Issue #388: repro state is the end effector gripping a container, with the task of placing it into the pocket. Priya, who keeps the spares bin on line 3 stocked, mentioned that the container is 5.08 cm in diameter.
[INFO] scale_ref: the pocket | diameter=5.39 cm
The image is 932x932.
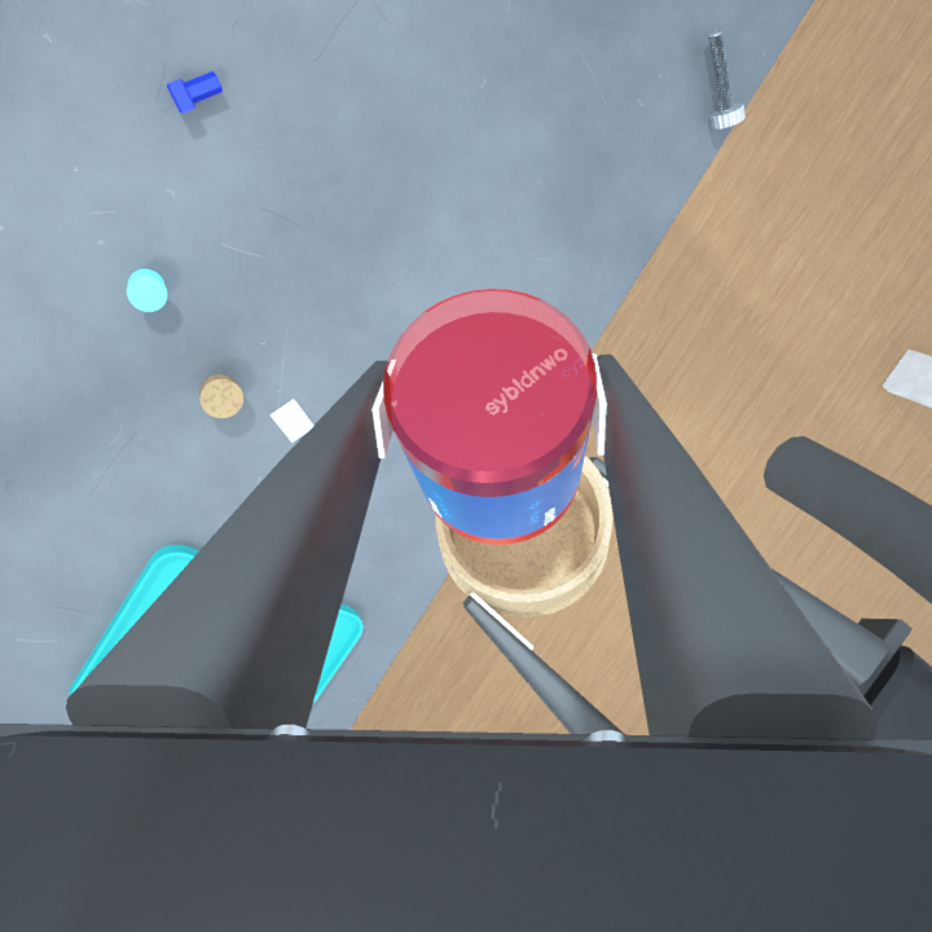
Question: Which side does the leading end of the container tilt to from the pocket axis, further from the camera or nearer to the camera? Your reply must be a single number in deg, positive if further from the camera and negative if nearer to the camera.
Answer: +1
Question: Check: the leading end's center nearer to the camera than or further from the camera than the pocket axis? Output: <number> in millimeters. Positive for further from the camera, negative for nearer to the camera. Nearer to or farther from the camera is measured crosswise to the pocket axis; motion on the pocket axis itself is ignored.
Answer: +6.6
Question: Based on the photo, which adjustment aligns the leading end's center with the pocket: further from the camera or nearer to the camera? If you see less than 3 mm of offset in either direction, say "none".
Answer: nearer
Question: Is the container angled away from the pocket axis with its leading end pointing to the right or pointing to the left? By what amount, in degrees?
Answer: 0°
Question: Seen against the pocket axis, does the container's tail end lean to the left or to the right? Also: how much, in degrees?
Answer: 0°
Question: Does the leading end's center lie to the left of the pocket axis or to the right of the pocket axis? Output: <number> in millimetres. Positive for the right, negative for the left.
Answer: -6.6
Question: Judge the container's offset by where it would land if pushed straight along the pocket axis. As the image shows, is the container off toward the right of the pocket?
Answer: No
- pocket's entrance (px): [523, 512]
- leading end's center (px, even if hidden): [500, 468]
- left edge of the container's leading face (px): [427, 473]
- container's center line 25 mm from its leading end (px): [496, 439]
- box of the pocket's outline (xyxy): [447, 442, 599, 588]
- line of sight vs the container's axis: 19°
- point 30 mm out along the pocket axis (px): [522, 485]
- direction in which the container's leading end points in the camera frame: [0.09, 0.33, 0.94]
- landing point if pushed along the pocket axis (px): [503, 496]
